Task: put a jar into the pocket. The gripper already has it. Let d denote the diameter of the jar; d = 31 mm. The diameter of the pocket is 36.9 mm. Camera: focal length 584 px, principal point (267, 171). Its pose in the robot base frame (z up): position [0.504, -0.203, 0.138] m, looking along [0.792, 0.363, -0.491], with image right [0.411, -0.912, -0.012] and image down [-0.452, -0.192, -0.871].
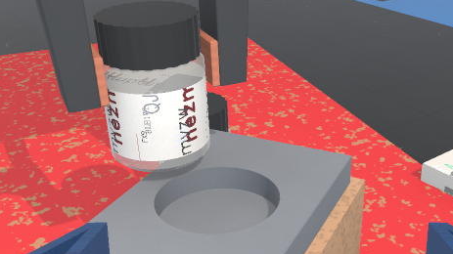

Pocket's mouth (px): (217, 197)
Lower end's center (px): (162, 151)
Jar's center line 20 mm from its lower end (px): (155, 93)
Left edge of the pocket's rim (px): (153, 203)
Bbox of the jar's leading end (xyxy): [119, 133, 203, 172]
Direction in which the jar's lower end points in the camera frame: [0.01, 0.87, 0.49]
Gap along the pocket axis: 0.0046 m
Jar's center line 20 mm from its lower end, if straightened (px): (155, 93)
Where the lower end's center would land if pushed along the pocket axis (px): (163, 163)
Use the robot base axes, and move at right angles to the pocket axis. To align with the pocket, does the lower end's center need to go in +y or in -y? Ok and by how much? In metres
0.0260 m -y
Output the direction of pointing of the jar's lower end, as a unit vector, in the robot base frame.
[0.00, 0.00, -1.00]
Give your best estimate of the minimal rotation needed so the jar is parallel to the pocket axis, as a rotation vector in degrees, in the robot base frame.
[0, 0, 0]
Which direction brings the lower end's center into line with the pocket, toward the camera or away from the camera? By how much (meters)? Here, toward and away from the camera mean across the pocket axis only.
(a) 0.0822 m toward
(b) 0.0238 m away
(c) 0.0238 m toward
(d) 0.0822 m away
c
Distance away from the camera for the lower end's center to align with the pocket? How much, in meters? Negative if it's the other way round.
-0.0238
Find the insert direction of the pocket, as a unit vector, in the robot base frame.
[0.00, 0.00, -1.00]
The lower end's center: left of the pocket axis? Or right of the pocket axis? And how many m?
0.0155 m left
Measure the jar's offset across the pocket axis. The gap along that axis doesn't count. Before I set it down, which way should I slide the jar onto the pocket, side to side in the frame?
Right
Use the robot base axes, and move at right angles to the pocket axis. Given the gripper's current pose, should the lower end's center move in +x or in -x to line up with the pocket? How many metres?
0.0113 m -x
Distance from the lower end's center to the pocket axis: 0.0284 m
